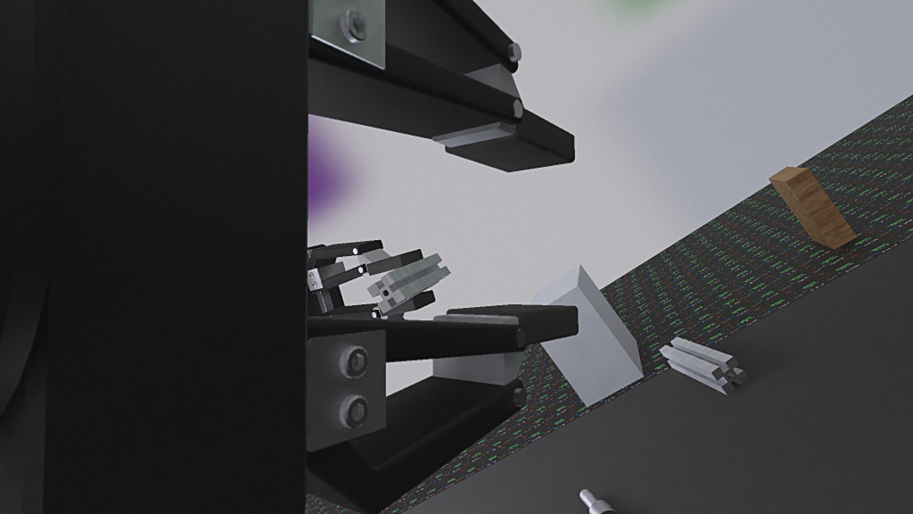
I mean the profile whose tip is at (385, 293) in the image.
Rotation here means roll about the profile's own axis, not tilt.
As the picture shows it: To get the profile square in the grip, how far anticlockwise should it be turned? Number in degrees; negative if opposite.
-19

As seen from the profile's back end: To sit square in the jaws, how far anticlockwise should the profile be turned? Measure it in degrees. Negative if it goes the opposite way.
+19
